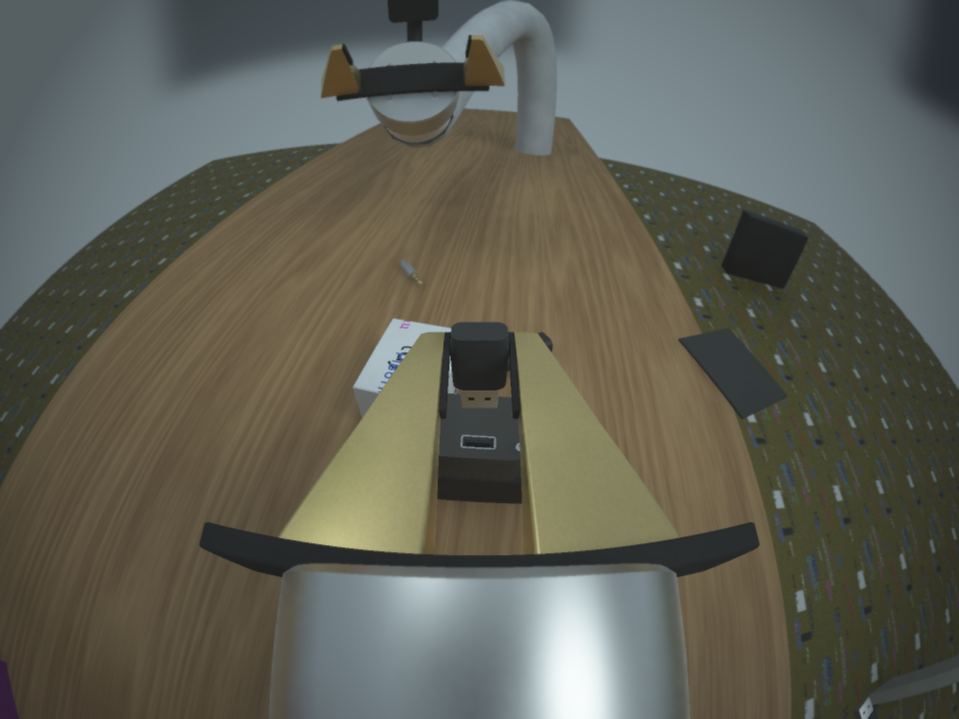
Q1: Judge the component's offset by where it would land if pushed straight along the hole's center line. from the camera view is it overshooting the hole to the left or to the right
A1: to the left

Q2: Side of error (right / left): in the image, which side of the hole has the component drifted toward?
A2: Left

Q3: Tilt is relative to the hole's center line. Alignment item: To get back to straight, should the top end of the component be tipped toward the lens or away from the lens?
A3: The top end should be tipped 5° away from the lens.

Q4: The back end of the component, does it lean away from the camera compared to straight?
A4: No

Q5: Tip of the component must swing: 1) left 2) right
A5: 1

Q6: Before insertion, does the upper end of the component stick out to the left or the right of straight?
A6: left
